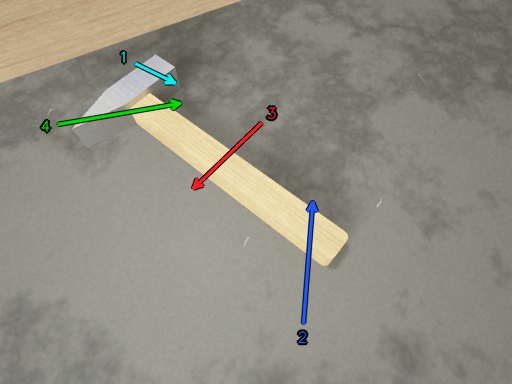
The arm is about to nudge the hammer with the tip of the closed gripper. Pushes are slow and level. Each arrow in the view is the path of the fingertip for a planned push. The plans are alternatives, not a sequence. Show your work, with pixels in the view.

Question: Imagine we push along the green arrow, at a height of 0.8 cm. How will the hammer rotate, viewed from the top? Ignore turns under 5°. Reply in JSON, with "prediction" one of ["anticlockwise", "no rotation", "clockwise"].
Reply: Center of mass: (145, 104)
Path: (58, 124) to (179, 103)
Looking along the push, its line passes 0.1 cm right of the center of mass.
The fingertip meets that side 36° from head-on, so it slides along it, and the force ends up right of the center of mass.
That turns it counterclockwise.
Answer: {"prediction": "anticlockwise"}

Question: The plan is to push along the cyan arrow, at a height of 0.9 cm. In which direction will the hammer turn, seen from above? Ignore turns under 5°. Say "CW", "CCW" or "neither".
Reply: Center of mass: (145, 104)
Path: (136, 63) to (174, 82)
Looking along the push, its line passes 3.5 cm left of the center of mass.
Pushing on the left turns it clockwise.
Answer: CW

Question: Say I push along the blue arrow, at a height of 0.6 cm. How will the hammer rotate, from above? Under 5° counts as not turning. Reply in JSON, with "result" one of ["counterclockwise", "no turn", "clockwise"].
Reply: Center of mass: (145, 104)
Path: (303, 323) to (312, 202)
Looking along the push, its line passes 14.6 cm right of the center of mass.
Pushing on the right turns it counterclockwise.
Answer: {"result": "counterclockwise"}
